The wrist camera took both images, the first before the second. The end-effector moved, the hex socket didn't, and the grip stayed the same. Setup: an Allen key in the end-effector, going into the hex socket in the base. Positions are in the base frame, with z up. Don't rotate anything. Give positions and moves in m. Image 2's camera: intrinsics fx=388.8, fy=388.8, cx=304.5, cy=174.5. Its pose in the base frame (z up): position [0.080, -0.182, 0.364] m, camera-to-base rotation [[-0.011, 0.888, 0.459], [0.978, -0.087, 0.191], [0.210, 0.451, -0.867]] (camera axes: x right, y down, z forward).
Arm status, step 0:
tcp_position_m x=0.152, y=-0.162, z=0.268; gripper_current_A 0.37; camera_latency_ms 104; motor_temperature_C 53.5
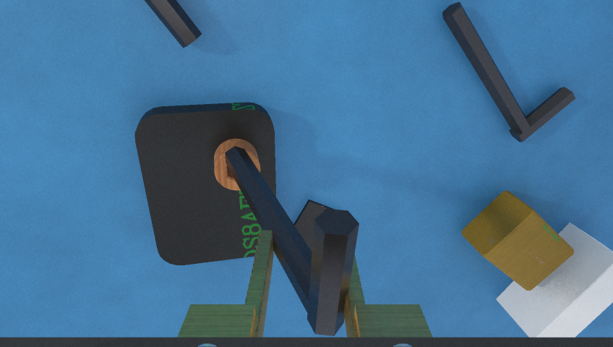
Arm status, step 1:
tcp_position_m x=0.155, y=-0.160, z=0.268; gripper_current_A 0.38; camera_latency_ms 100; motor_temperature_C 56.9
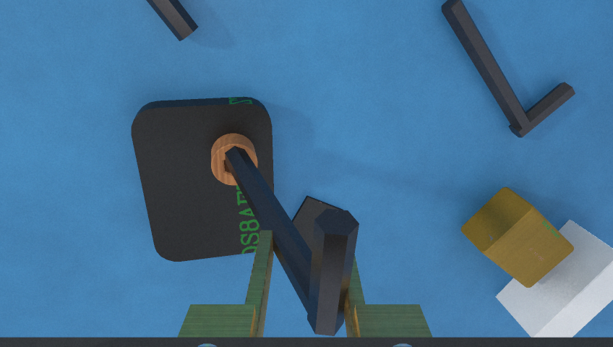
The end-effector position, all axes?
x=0.155, y=-0.160, z=0.268
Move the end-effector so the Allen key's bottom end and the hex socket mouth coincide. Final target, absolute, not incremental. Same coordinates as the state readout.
x=0.160, y=-0.160, z=0.267
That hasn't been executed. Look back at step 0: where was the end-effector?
x=0.152, y=-0.162, z=0.268
